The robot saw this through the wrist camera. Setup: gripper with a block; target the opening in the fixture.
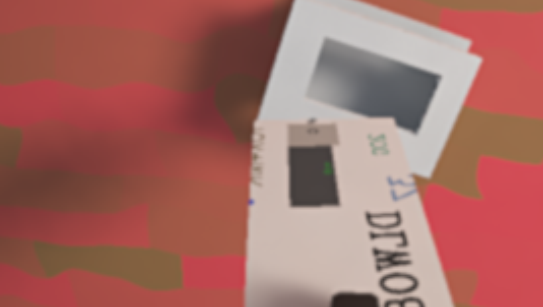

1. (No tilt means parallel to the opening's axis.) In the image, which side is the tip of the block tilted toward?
Left

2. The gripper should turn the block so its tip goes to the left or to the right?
So the tip goes to the right.

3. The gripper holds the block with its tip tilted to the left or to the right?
The tip is tilted to the left.

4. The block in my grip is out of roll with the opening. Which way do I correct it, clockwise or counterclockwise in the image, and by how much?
Clockwise, by 17.1°.

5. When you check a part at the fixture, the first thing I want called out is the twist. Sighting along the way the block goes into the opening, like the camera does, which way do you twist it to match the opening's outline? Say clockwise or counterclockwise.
clockwise

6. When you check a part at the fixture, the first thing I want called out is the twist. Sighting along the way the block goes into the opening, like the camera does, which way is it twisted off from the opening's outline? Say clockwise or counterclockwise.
counterclockwise

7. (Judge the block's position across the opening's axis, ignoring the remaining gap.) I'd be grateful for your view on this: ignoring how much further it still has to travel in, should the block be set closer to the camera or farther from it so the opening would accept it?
closer

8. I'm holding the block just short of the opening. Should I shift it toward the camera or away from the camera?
I should shift it toward the camera.

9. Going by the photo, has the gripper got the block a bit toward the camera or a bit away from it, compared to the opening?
A bit away from the camera, 7 mm.

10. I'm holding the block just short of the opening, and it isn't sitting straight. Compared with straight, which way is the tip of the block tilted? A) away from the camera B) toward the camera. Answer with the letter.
B

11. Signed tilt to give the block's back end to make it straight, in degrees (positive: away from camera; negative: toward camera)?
-5.0°

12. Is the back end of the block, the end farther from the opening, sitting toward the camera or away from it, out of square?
Away from it

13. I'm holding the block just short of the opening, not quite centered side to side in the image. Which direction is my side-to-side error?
Leftward.
